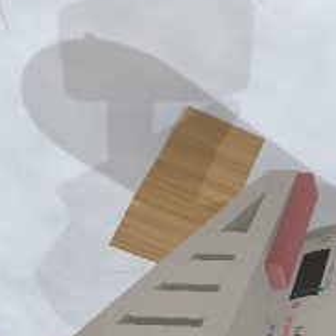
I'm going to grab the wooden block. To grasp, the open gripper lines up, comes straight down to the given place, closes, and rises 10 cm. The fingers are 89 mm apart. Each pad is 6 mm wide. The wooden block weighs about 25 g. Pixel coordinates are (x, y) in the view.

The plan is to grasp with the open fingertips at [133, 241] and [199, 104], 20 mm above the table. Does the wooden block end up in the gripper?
Yes.
